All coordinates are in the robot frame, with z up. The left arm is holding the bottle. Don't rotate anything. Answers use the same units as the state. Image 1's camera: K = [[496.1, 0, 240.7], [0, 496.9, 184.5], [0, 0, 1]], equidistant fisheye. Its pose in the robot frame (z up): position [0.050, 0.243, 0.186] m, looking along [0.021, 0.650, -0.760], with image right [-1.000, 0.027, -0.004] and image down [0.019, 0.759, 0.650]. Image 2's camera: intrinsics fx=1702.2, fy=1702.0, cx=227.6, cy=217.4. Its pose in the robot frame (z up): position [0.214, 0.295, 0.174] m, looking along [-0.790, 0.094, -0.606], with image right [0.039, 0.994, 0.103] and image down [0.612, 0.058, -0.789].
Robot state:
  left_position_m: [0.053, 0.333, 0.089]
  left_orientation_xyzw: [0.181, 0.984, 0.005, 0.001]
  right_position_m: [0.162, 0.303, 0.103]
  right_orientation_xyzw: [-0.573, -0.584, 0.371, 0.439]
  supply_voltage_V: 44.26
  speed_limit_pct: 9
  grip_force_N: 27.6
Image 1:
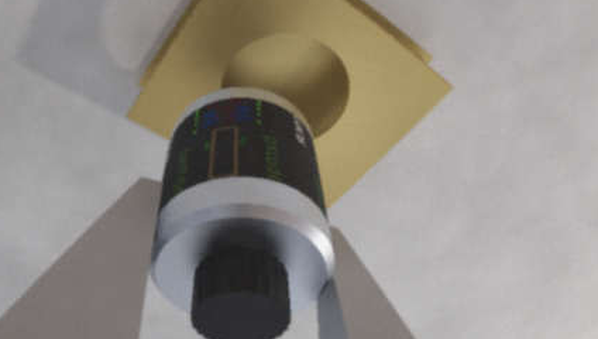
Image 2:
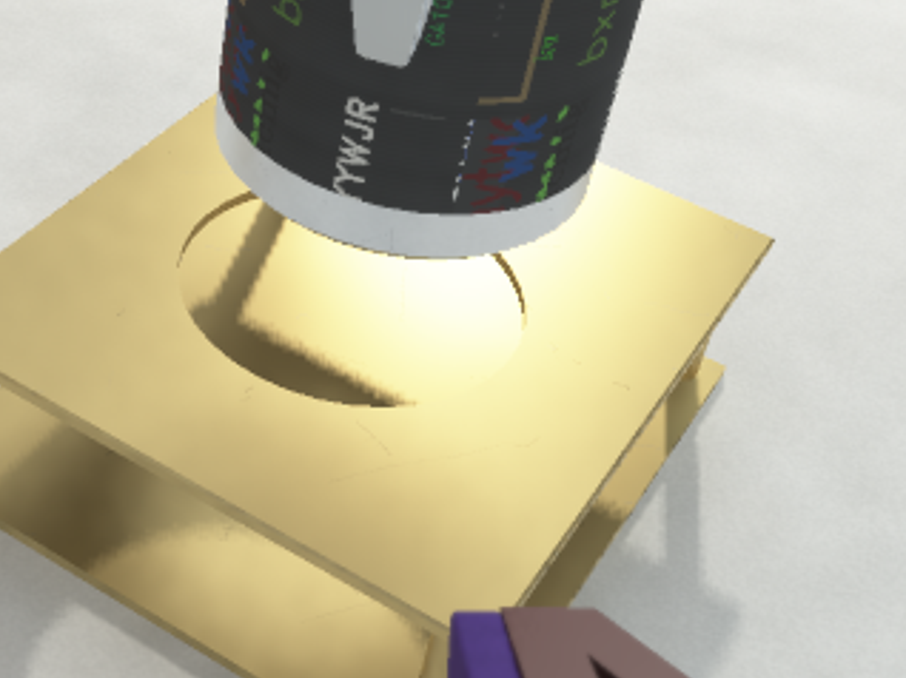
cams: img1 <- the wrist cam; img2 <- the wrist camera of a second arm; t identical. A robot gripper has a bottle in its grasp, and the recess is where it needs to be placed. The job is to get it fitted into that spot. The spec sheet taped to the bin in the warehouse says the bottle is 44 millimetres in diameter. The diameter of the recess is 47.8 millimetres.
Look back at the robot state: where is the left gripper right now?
[0.053, 0.333, 0.089]
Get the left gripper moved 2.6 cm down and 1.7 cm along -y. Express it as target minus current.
[0.000, -0.017, -0.026]
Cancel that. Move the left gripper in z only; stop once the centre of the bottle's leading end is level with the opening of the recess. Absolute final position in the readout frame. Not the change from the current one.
[0.053, 0.333, 0.055]
